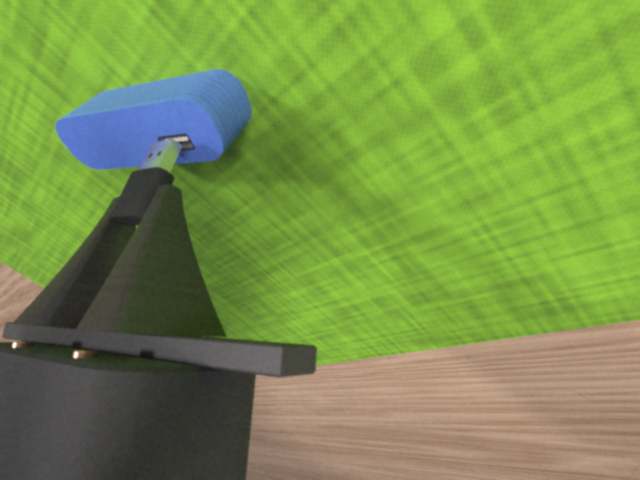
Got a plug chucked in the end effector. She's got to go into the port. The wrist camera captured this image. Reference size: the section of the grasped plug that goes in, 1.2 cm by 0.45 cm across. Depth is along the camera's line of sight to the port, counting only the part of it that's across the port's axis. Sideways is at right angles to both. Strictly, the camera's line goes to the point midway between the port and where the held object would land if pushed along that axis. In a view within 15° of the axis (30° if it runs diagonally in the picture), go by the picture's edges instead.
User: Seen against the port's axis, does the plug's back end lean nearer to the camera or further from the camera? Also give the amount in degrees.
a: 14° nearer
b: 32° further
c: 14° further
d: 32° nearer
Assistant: c
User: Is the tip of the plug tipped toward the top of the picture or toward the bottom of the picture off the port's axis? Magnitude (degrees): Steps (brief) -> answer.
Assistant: Tip at [167, 144]
20 mm back along its center line: [143, 195]
If it were straight, that would be at [130, 178]
The difference has a component of 21.1 px toward the bottom of the picture
At about 3.48 px/mm, that's 21.1 / 3.48 = 6.1 mm
Its back end leans asin(6.1 / 20) = 18° that way, so its tip points toward the top of the picture
Answer: 18° up
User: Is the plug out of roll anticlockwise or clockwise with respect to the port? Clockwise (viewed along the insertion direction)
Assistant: anticlockwise
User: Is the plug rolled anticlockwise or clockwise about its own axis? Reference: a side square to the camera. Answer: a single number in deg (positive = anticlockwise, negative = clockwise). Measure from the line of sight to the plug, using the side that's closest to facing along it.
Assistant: -25
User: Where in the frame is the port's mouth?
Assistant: [176, 143]
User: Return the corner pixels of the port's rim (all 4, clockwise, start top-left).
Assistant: [158, 138], [186, 135], [193, 148], [166, 150]
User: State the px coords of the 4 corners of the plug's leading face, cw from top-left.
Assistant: [151, 142], [171, 137], [182, 145], [162, 150]
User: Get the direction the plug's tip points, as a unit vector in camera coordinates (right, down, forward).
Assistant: [0.24, -0.91, 0.33]
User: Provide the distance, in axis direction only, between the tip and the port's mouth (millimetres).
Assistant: 3.4
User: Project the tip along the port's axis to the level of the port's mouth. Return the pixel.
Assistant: [172, 139]
